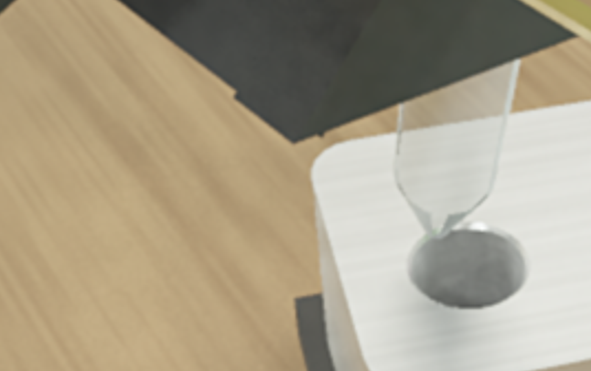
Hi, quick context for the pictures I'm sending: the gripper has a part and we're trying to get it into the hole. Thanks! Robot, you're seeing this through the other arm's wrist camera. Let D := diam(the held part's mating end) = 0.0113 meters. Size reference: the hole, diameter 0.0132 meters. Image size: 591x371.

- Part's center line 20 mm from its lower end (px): (453, 112)
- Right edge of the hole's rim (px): (526, 264)

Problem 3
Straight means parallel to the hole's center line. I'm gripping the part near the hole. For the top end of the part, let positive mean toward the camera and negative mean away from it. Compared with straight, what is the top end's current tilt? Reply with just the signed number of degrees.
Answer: 9

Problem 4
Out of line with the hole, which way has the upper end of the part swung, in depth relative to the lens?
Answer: Toward the lens
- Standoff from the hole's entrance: 1.5 mm
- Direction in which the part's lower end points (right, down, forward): [-0.11, 0.57, 0.81]
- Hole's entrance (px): (468, 264)
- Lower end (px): (436, 228)

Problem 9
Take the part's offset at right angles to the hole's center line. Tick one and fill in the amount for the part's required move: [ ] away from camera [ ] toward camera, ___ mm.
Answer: Toward camera, 4.3 mm

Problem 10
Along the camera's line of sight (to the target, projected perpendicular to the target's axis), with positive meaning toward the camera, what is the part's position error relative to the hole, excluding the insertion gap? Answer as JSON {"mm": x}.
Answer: {"mm": -4.3}
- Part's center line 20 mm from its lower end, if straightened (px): (434, 90)
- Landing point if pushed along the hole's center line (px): (436, 238)
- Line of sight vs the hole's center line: 45°
